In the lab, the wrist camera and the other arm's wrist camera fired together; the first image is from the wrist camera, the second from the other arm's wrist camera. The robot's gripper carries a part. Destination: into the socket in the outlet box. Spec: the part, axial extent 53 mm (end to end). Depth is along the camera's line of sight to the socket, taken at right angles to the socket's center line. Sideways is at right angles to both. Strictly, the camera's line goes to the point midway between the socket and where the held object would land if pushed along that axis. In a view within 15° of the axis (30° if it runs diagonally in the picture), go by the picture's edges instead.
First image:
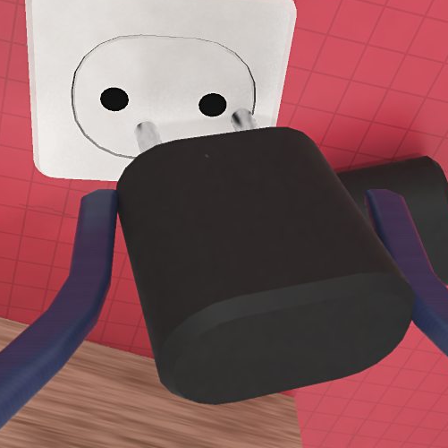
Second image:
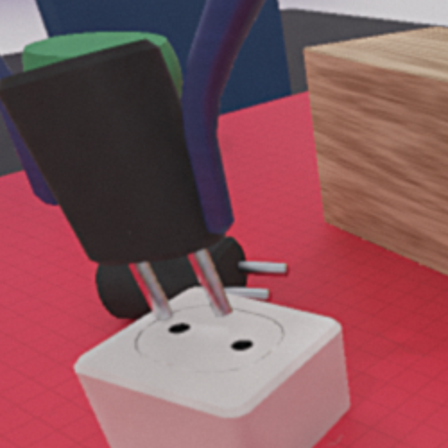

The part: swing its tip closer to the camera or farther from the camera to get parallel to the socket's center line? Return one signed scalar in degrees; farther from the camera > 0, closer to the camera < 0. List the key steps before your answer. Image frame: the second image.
If it were straight, the part would be seen about 64° from end-on
It's seen about 73° from end-on
Its rear end leans 73 - 64 = 9° farther from the camera, so its tip points closer to the camera
Final answer: 9

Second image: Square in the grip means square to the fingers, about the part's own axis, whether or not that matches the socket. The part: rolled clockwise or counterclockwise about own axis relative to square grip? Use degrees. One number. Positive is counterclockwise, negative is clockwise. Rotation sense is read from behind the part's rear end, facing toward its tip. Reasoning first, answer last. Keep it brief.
Across its tip, its midline runs from x=189, y=320 to x=200, y=312
Square in the fingers, that would run from x=189, y=320 to x=200, y=312
So it's rolled about 0°
Final answer: 0

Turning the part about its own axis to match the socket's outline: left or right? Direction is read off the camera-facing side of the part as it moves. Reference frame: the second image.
left

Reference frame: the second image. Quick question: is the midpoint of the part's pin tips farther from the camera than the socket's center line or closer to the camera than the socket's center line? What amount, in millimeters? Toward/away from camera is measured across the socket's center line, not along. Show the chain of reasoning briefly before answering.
The second image: tip at x=194, y=316, socket at x=210, y=336
The first image: tip at x=193, y=122, socket at x=163, y=102
Let g be the gap along the axis, d the offset away from the second image's camera, and s the offset to the right in the second image
s ≈ -2.2 mm
In the second image it looks 5.2 mm out along the axis: 0.88 g + 0.47 d = 5.2
In the first image it looks 5.8 mm across the axis (right is positive): 0.69 d - 0.72 s = 5.8
Solving: g = 2.6 mm, d = 6.1 mm
Final answer: farther, 6.1 mm

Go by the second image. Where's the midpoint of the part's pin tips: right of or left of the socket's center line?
left

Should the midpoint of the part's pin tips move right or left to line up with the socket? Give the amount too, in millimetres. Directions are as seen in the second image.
right, 2.2 mm

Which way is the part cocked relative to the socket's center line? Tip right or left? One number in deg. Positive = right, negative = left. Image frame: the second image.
9

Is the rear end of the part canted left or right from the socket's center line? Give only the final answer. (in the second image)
left

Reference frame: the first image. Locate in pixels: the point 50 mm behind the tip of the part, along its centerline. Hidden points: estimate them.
x=286, y=329

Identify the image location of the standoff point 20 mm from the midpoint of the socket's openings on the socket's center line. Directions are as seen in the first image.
x=162, y=166

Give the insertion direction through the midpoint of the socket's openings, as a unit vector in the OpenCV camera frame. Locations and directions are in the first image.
[-0.02, -0.56, 0.83]

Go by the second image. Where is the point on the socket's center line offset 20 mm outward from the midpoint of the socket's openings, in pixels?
x=187, y=255

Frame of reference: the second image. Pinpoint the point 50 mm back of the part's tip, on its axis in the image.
x=81, y=78

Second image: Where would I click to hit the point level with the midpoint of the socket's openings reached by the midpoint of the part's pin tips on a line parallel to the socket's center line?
x=197, y=326

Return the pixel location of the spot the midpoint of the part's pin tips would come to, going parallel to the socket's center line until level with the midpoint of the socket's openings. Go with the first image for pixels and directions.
x=193, y=115

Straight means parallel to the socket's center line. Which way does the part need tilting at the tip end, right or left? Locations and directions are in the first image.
Right

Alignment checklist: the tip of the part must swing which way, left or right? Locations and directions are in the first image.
right

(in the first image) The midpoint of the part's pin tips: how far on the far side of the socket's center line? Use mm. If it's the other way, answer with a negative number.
3.1

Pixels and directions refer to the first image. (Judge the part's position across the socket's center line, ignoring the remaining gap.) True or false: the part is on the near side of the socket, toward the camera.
False
